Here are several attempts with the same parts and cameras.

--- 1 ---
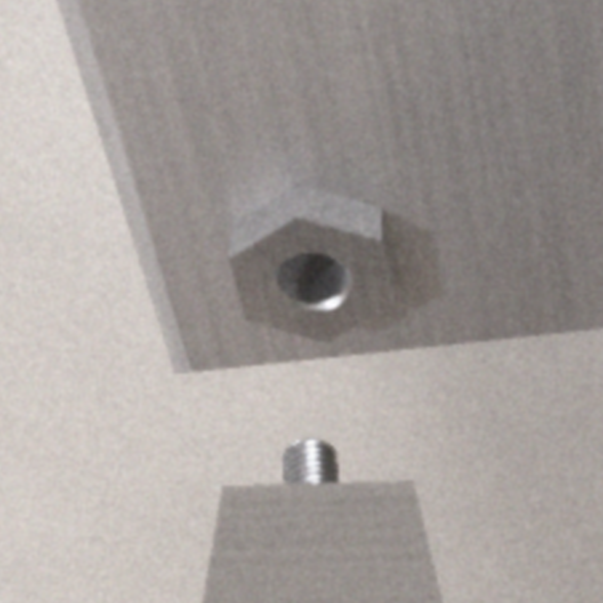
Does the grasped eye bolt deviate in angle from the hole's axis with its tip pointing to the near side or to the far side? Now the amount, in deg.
far side, 4.4°

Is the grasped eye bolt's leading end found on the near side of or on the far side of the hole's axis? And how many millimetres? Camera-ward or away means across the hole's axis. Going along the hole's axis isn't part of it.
far side, 9.7 mm

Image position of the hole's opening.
[312, 281]

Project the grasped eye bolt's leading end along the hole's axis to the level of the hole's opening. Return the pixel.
[311, 378]

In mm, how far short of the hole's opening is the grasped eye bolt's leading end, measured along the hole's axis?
7.3 mm

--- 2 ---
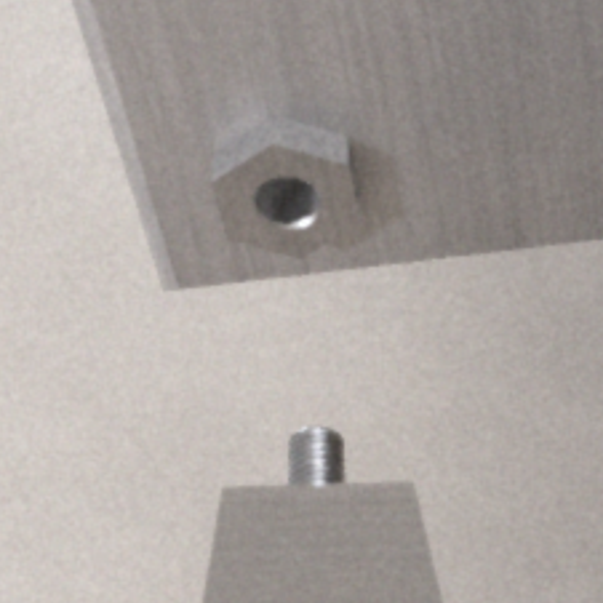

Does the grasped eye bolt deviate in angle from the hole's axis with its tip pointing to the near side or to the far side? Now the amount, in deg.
0.0°

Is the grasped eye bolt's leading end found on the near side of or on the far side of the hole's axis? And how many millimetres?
far side, 2.3 mm

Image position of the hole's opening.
[286, 203]

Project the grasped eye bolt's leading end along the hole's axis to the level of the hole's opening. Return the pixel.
[316, 225]

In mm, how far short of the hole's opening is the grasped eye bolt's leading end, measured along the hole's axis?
21.7 mm

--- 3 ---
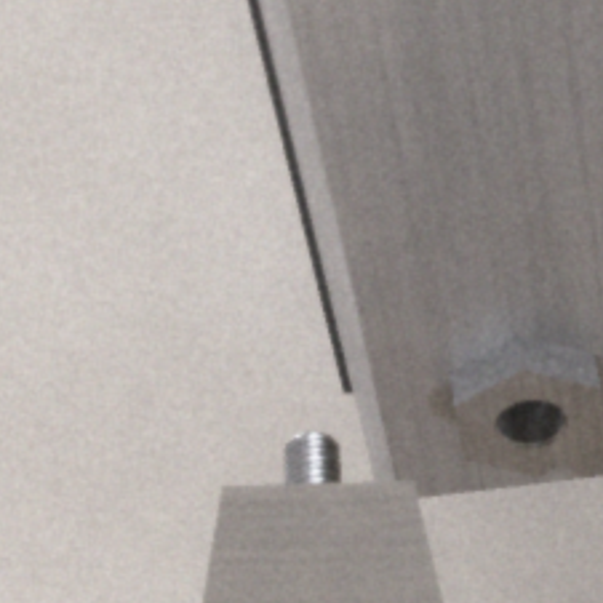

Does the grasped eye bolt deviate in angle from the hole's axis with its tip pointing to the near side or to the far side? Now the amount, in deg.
far side, 2.6°

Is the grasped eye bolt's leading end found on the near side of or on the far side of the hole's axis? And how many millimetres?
near side, 7.1 mm

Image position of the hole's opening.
[531, 424]

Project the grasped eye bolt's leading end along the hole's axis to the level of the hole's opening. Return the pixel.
[310, 376]

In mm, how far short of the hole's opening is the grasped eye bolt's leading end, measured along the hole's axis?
6.6 mm

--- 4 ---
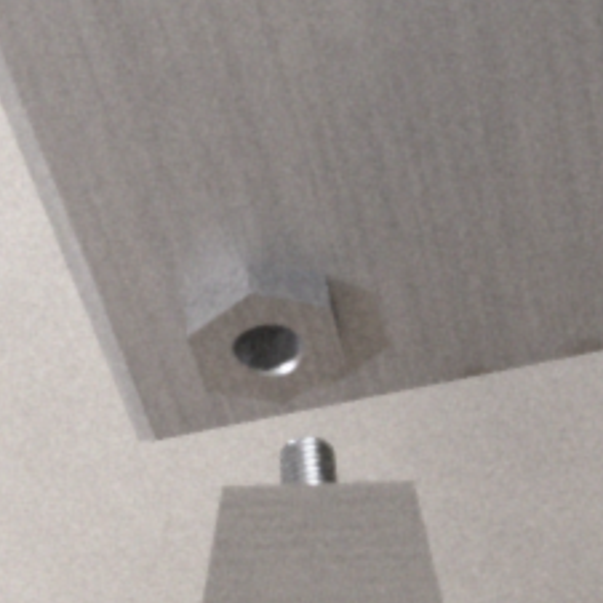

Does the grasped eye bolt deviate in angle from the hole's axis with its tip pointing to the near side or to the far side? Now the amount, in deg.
far side, 4.6°

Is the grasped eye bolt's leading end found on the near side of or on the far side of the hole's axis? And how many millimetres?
far side, 0.6 mm

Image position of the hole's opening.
[267, 350]

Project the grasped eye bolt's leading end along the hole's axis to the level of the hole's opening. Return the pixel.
[295, 352]

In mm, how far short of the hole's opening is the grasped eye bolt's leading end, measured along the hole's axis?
9.6 mm

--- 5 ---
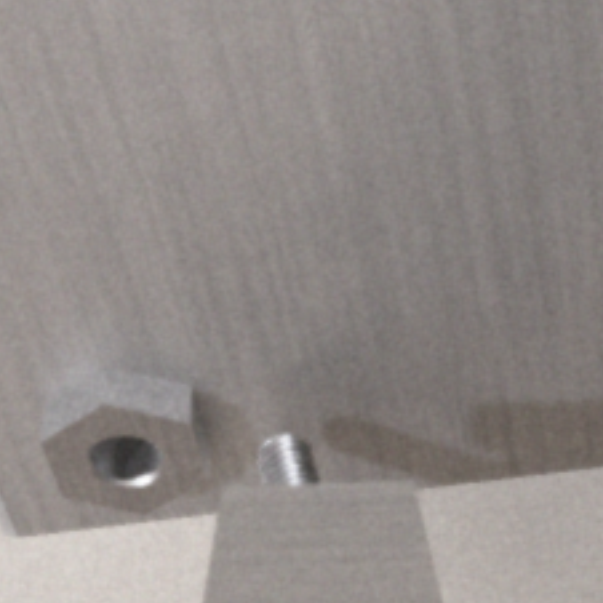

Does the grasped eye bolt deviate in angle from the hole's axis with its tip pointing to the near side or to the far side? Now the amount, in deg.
far side, 3.5°

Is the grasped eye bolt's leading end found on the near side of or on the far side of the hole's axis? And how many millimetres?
near side, 1.9 mm

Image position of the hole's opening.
[125, 461]

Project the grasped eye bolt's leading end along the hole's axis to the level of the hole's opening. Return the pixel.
[284, 447]

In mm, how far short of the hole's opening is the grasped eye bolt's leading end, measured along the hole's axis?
0.5 mm
